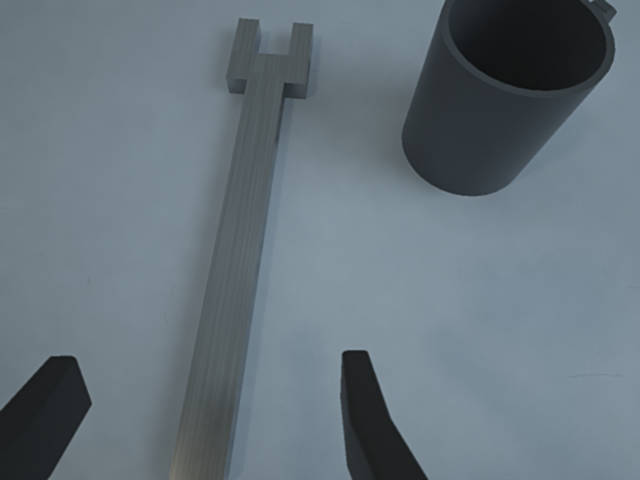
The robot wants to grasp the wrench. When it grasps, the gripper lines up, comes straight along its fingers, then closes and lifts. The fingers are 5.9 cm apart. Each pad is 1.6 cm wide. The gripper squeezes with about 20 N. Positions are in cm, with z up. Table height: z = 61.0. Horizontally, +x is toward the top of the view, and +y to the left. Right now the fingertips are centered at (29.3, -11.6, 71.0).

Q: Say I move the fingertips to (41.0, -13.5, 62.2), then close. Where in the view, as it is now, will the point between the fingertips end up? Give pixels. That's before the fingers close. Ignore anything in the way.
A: (306, 162)

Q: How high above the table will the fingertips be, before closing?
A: 1.2 cm

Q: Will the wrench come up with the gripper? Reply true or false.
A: false
